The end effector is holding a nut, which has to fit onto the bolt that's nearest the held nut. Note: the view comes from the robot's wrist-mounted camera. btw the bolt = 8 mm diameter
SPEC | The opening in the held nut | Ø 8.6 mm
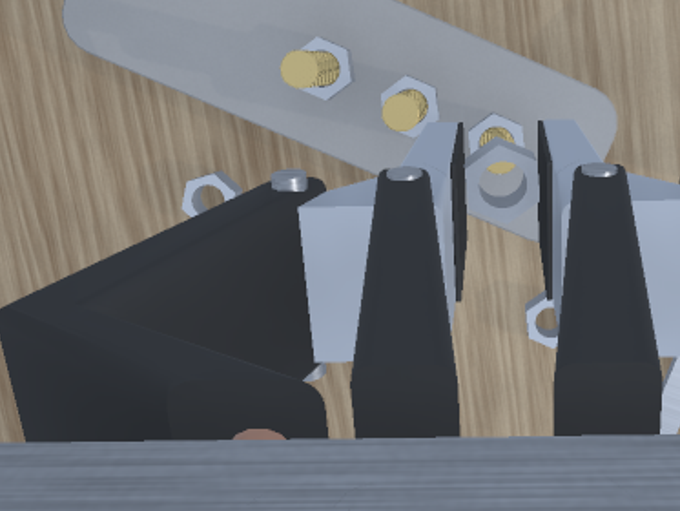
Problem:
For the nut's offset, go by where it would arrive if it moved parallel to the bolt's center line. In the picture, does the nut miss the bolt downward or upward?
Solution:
It misses downward in the picture.
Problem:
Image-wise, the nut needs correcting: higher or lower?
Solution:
Higher
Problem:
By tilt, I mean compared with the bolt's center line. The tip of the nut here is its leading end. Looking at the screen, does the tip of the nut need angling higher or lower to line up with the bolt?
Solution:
Lower
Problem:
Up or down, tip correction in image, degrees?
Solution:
Down 8°
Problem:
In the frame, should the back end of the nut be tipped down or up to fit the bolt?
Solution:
up
